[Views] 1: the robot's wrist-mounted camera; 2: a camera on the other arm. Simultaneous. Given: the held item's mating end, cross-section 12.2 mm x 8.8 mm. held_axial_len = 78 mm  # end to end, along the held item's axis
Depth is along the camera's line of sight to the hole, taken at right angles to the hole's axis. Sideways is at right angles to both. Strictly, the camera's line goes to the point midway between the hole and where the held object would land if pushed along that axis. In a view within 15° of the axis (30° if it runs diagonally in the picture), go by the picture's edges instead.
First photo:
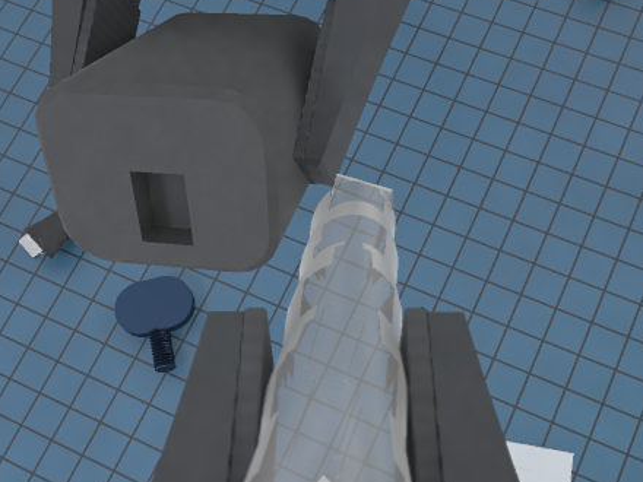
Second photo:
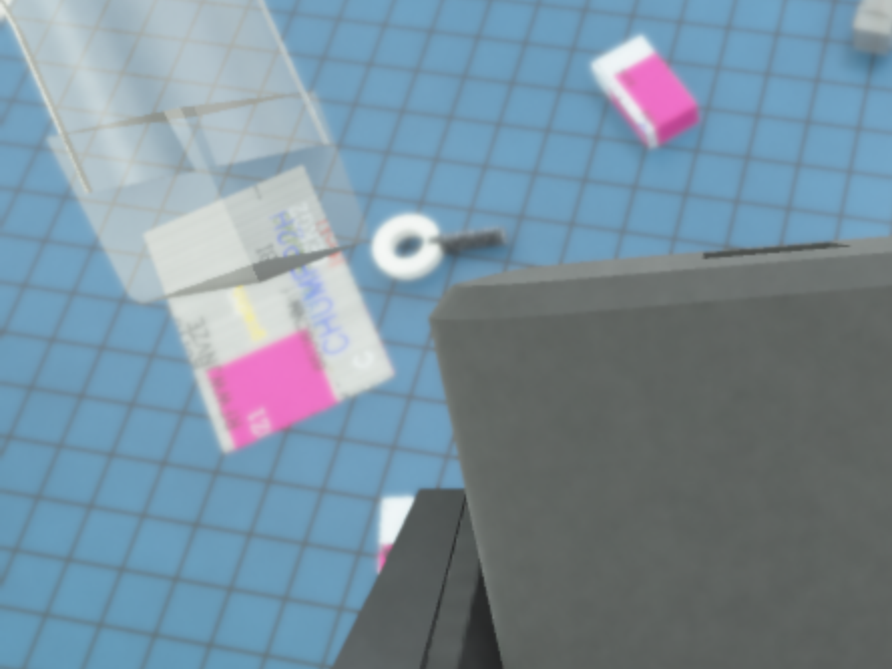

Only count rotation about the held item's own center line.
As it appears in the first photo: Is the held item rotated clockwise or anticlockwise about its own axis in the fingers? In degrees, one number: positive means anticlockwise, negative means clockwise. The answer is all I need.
-15
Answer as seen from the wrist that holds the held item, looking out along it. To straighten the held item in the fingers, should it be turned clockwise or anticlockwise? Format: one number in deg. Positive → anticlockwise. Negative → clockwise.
15
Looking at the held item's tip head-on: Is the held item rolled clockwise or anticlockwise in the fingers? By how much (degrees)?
15° anticlockwise
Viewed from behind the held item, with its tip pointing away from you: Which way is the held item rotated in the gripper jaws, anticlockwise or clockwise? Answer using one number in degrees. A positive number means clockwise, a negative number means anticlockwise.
15
